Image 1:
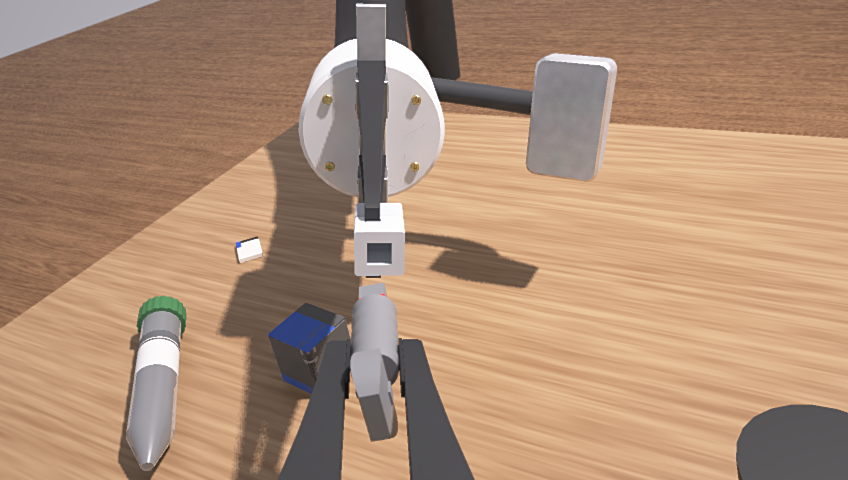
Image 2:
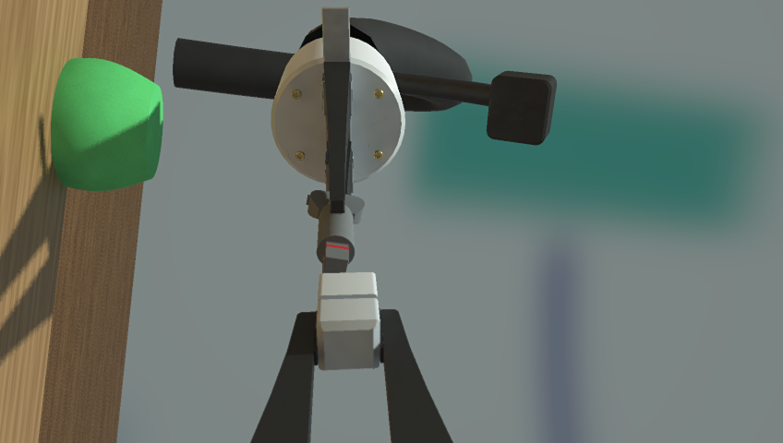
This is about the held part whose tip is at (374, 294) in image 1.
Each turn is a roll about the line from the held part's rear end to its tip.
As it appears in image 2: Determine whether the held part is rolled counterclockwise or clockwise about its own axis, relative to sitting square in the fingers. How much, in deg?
Clockwise, 12°
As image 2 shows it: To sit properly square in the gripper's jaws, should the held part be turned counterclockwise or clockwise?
Counterclockwise
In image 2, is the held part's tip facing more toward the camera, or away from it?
Toward
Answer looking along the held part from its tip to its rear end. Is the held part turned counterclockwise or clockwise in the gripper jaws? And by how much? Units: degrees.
Clockwise, 12°
